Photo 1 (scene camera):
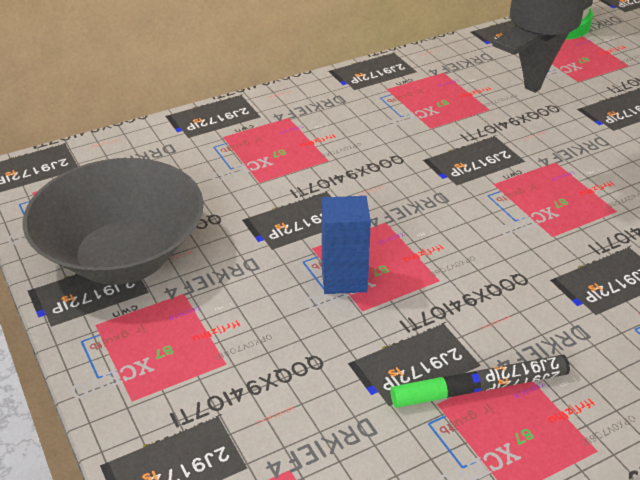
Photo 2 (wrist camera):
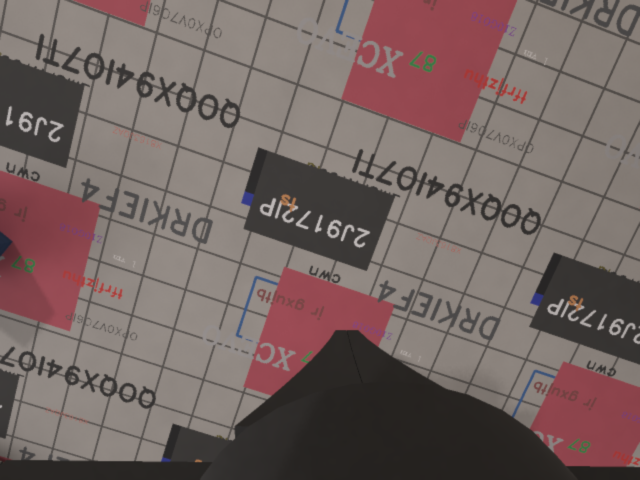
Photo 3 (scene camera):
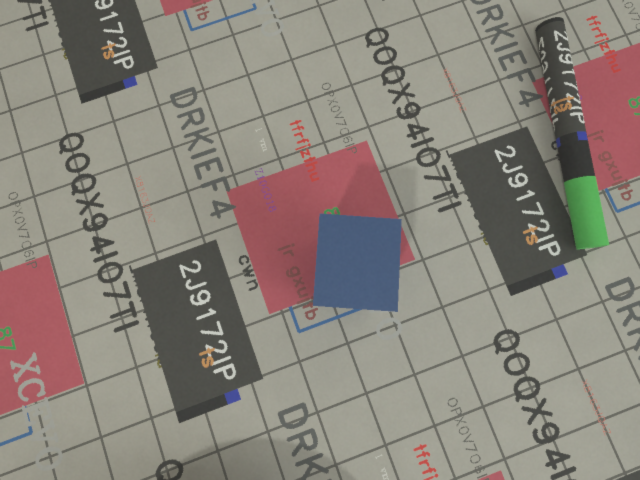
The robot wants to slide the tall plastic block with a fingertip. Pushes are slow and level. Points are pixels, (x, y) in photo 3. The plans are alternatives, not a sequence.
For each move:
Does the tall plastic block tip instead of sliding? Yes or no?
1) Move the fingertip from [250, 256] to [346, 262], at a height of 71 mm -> Yes
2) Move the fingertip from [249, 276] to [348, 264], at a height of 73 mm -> Yes
